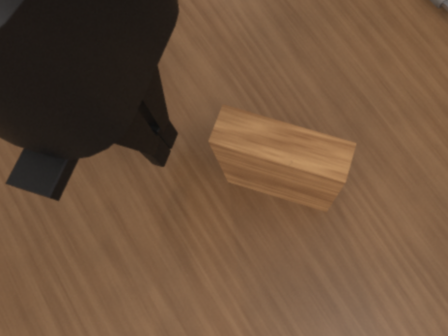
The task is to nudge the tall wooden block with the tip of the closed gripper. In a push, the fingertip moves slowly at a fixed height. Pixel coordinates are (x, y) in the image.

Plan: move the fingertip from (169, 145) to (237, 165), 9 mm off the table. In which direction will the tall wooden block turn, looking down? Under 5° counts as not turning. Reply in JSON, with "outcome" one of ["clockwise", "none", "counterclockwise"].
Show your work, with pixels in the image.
In the image, it goes mostly right.
The center of mass is at (281, 165). Projected to the push's height, it's at (281, 178).
The push's line passes through the center of mass.
Pushing right, through the center of mass, slides it with almost no turn.
Answer: {"outcome": "none"}
